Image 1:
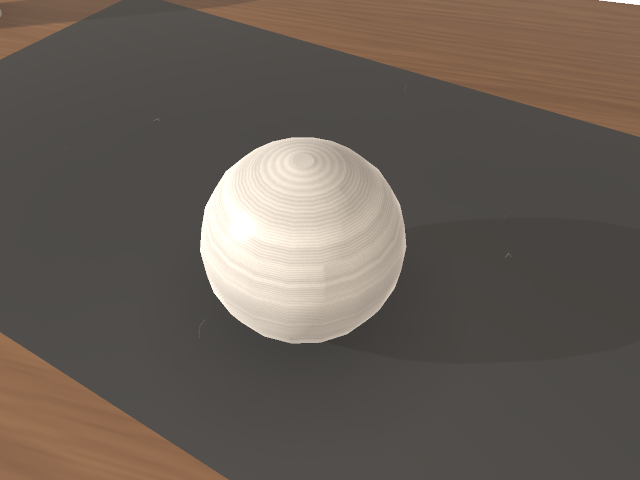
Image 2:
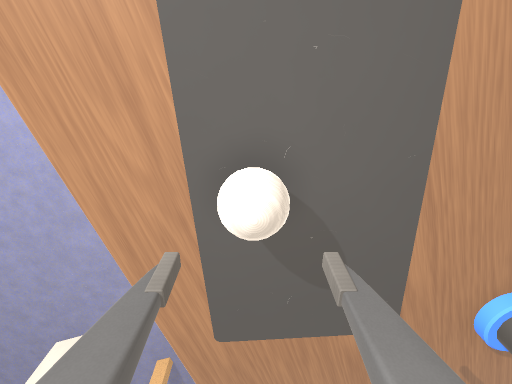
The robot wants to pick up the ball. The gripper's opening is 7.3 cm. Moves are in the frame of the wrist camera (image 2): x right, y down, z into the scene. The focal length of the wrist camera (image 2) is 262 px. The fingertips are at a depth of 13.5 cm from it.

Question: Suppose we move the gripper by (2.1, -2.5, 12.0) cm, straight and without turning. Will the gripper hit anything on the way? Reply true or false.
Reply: true

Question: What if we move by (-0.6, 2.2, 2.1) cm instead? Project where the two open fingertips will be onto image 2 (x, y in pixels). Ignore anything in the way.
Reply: (180, 286) and (303, 286)

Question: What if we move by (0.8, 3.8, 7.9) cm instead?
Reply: (218, 281) and (308, 281)

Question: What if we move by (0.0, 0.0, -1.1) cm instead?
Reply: (173, 265) and (328, 265)
